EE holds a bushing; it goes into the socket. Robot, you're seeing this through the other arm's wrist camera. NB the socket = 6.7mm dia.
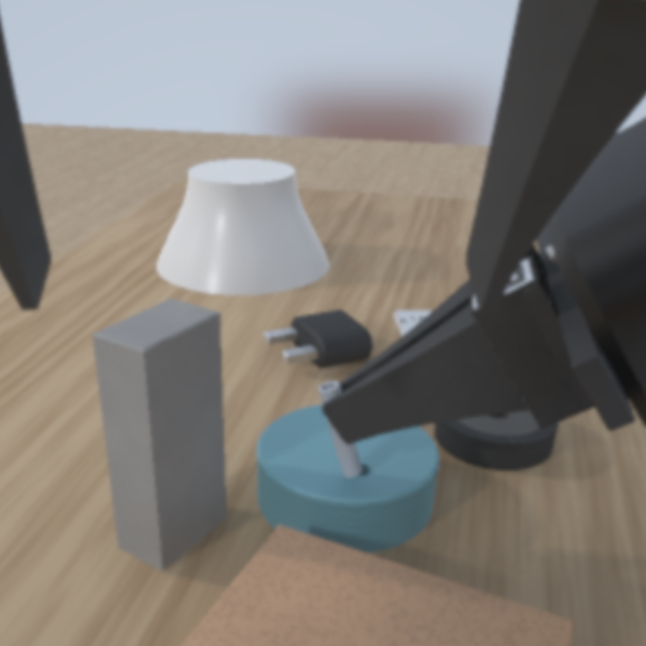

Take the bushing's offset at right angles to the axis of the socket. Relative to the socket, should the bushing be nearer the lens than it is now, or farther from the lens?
Farther
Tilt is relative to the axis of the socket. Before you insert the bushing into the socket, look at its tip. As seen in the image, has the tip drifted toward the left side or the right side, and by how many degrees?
The right side, 16 degrees
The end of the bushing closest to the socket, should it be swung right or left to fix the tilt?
It should be swung left.
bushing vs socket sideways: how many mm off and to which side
3 mm, left
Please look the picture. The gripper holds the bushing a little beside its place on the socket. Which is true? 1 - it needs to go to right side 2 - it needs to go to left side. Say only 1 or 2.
1
